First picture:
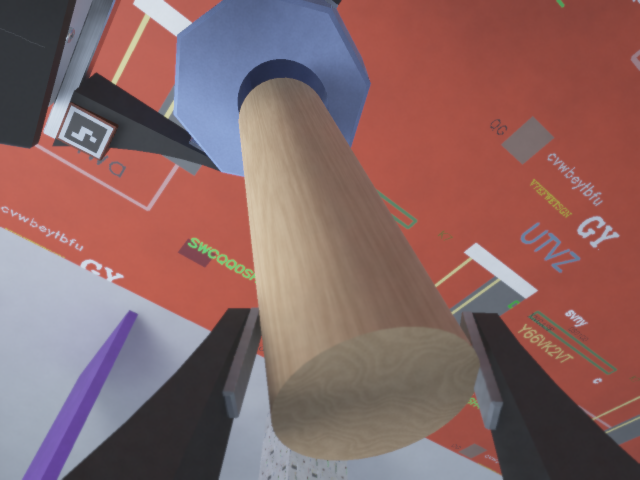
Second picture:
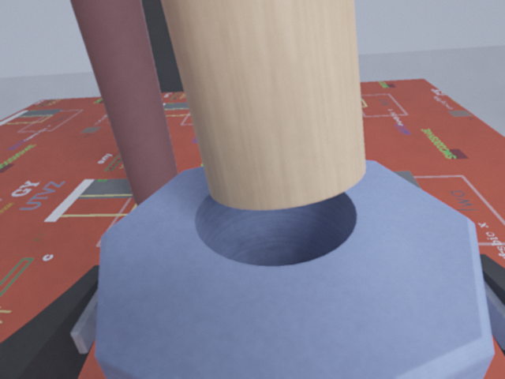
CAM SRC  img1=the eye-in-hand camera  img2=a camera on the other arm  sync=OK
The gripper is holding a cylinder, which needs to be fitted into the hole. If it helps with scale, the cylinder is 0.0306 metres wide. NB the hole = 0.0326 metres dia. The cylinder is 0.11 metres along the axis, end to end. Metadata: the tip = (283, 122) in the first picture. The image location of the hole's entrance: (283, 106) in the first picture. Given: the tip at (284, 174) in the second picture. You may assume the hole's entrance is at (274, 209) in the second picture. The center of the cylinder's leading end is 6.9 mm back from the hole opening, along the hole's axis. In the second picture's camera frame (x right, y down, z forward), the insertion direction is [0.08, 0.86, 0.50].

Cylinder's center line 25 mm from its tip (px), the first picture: (293, 152)
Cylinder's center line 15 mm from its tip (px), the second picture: (272, 98)
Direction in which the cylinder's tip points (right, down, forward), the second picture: [0.19, 0.92, 0.35]
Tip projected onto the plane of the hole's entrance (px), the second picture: (285, 203)
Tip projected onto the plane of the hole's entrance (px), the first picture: (284, 115)
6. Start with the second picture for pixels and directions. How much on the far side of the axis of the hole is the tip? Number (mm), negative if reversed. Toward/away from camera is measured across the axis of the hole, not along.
2.2
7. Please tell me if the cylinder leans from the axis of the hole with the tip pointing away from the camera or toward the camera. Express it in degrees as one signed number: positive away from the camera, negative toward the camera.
-8.5
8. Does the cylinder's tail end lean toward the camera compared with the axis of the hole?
No
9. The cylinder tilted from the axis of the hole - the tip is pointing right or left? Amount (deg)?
Right, 6.7 degrees
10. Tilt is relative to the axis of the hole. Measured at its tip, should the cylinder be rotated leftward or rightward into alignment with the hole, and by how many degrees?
Leftward, 6.7°
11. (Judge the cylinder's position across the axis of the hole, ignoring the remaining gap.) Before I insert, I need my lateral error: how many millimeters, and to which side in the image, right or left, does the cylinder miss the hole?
2.4 mm, right
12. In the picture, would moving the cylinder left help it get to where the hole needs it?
Yes
